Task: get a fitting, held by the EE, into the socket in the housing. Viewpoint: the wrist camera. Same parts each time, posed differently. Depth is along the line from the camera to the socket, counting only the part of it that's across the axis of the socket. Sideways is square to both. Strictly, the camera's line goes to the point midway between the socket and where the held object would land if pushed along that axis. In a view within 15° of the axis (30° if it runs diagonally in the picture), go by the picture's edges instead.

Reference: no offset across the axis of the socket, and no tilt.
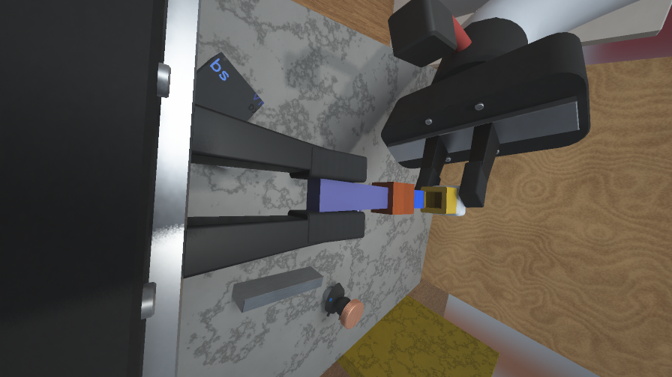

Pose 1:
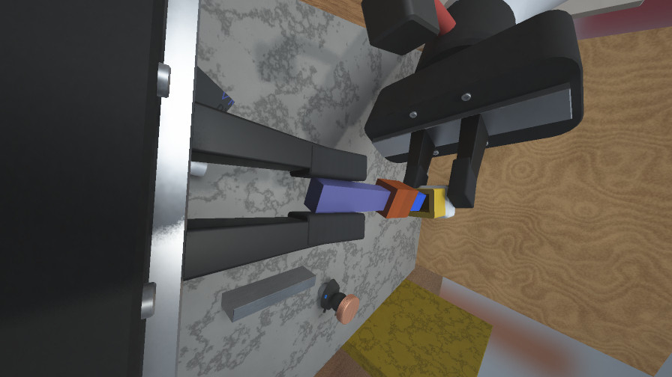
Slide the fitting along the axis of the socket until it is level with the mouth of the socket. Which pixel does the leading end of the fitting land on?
[419, 198]

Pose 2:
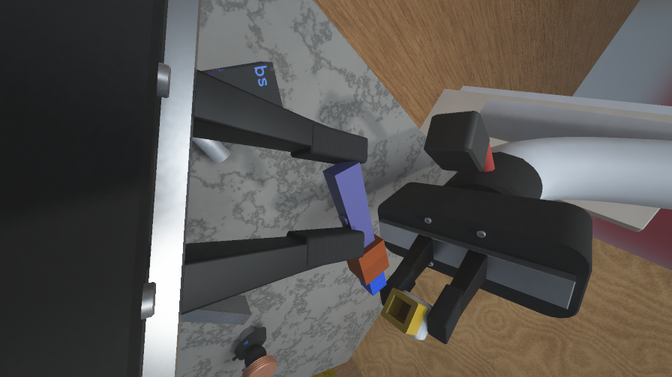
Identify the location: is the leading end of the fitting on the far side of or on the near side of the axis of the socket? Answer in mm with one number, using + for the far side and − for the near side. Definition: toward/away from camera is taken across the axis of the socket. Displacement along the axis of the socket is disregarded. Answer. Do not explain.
+7.1
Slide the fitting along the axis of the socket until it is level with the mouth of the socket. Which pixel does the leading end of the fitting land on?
[389, 291]

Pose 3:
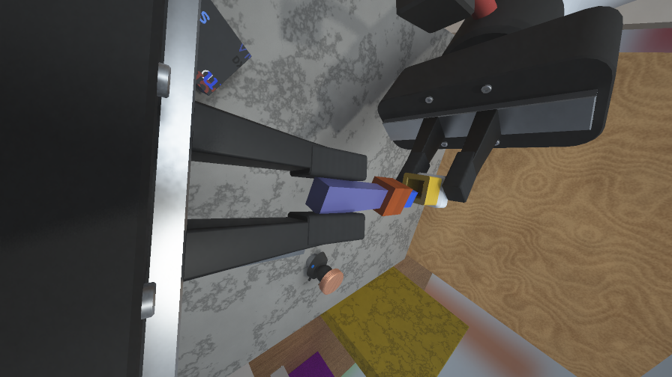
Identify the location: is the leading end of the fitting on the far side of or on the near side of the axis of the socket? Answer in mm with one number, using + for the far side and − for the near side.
+2.5
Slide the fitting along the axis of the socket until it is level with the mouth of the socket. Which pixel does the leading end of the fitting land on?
[409, 196]

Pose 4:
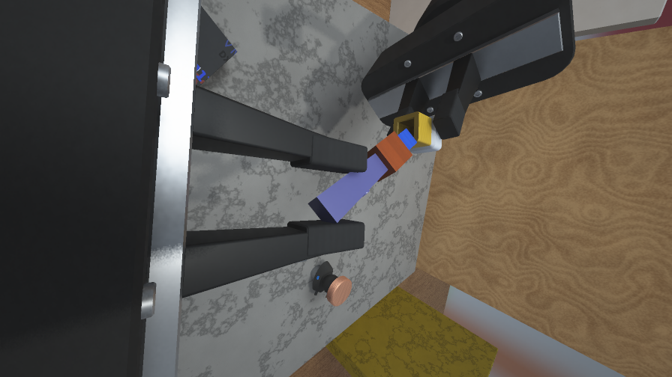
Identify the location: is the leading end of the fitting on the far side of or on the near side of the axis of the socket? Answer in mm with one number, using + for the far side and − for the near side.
-5.4
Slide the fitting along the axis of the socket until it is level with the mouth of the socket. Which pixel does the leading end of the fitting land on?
[409, 140]
